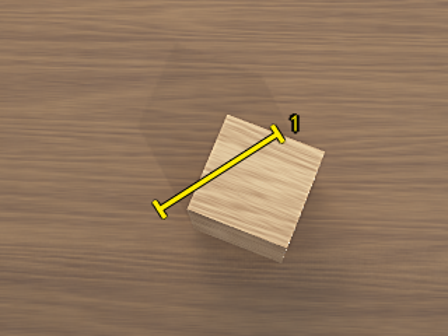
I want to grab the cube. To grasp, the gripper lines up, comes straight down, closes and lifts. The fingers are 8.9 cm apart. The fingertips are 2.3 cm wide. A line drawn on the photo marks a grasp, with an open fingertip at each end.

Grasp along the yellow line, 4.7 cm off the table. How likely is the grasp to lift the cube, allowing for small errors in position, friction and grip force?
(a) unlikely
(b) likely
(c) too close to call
a
